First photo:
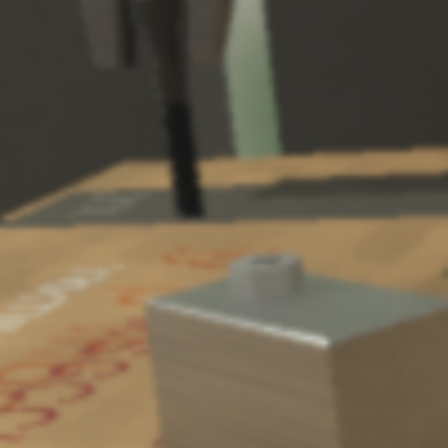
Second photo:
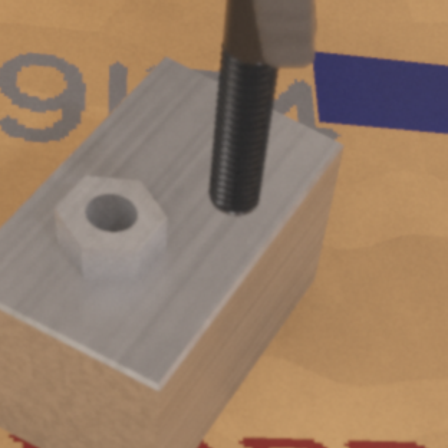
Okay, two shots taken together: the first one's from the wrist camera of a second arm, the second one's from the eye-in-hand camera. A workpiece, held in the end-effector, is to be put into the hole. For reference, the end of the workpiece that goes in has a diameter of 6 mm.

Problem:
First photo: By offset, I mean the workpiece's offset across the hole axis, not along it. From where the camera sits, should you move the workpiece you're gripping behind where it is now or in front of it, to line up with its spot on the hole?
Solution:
Behind
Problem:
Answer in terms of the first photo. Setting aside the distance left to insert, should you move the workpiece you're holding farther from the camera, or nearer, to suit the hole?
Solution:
Farther
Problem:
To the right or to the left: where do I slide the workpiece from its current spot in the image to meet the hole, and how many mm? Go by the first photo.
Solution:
To the right, 12.3 mm
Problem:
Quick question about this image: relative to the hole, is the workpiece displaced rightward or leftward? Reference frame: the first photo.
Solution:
It's displaced leftward.
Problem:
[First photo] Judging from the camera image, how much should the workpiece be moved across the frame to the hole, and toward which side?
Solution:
12.3 mm toward the right
